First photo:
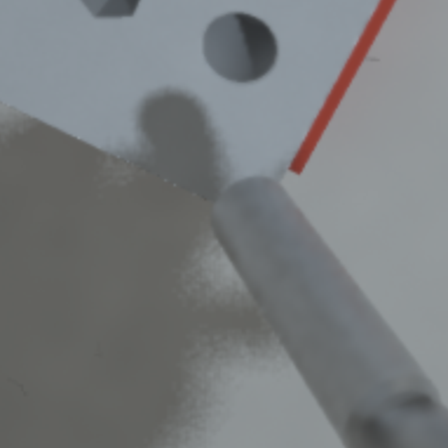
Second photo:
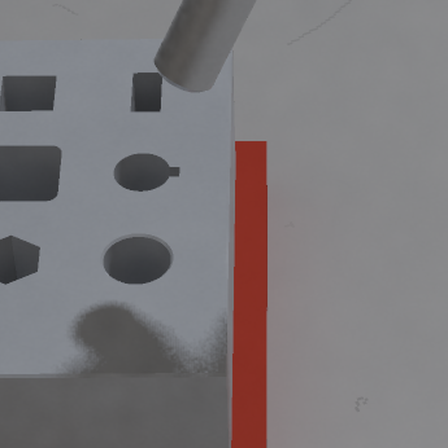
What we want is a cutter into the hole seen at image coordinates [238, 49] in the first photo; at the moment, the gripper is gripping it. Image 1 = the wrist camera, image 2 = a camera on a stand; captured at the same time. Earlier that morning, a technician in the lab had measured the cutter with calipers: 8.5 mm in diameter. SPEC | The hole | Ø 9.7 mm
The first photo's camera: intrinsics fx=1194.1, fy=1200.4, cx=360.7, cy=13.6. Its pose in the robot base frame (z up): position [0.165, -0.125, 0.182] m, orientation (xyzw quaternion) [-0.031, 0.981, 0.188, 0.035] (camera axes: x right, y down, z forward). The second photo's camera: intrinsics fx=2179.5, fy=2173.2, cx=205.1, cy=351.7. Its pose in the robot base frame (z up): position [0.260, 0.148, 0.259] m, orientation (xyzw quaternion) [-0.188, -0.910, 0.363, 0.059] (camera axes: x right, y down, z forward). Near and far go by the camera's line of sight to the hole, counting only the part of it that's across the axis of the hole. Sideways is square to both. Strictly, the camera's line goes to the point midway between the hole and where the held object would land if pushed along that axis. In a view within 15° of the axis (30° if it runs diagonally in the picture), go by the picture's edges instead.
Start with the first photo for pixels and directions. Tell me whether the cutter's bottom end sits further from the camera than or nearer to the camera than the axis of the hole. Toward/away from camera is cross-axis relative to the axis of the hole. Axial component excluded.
Further
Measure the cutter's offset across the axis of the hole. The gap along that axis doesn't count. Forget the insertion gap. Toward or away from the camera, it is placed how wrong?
Too far away from the camera
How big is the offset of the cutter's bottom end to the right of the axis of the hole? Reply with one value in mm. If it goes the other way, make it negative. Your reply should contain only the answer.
7
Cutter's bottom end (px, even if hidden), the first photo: (247, 209)
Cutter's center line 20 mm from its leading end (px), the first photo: (321, 317)
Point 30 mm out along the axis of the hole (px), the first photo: (189, 161)
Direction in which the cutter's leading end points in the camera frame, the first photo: [-0.41, -0.34, 0.84]
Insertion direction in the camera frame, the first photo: [0.08, -0.37, 0.93]
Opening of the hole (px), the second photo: (136, 258)
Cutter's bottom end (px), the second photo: (180, 77)
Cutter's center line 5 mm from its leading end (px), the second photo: (196, 46)
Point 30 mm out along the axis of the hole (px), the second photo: (125, 97)
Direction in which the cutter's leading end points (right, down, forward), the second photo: [-0.41, 0.75, 0.51]
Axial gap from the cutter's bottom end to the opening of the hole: 33 mm
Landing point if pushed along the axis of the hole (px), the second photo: (189, 258)
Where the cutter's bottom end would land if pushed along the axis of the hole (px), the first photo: (291, 75)
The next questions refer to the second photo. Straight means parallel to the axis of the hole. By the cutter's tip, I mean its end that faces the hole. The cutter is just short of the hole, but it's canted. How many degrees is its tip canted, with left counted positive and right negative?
+27°
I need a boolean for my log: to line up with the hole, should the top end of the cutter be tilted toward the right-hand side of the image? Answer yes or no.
no
